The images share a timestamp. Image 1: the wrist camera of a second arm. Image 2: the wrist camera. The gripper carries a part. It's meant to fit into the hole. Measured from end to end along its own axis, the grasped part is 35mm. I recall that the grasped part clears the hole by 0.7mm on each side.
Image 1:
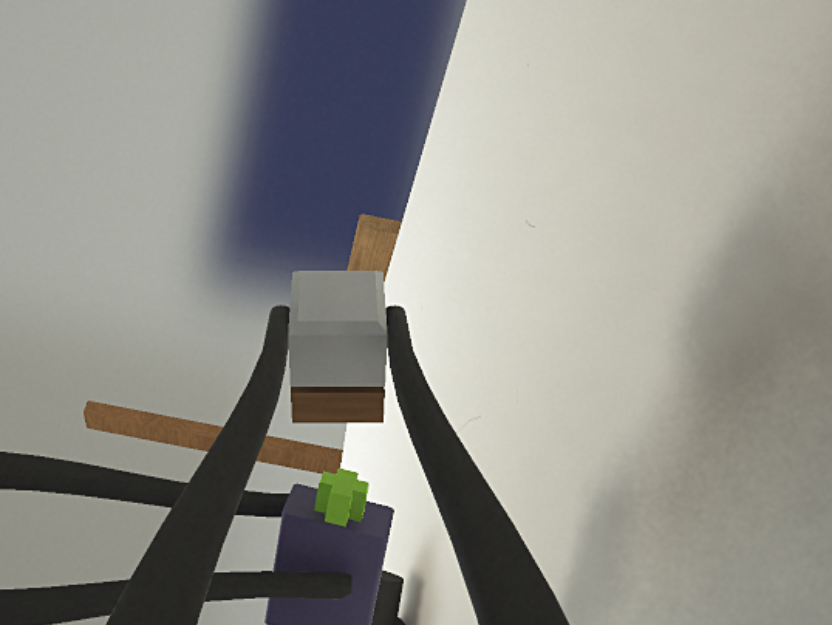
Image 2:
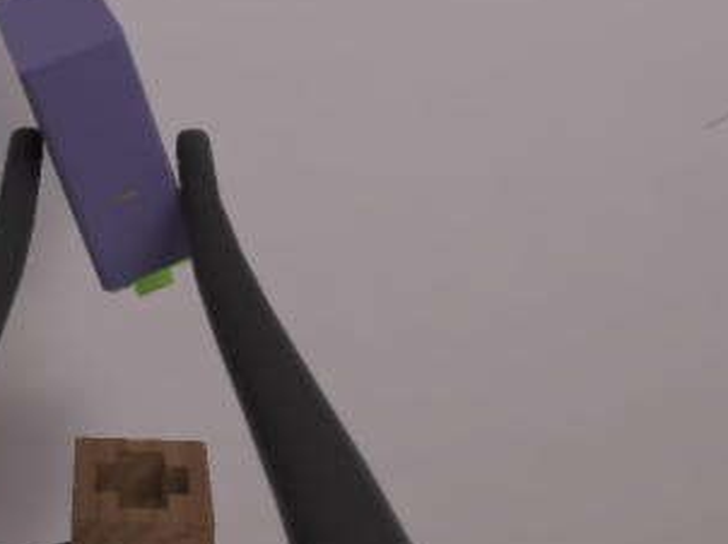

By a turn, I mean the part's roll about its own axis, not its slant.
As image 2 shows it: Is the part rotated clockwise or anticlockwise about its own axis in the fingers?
anticlockwise
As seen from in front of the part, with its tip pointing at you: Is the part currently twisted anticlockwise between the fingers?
no
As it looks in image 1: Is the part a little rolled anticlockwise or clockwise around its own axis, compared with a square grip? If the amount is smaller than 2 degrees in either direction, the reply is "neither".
clockwise
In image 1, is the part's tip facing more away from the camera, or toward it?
toward
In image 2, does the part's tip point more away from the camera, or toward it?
away
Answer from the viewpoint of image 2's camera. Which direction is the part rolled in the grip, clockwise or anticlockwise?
anticlockwise
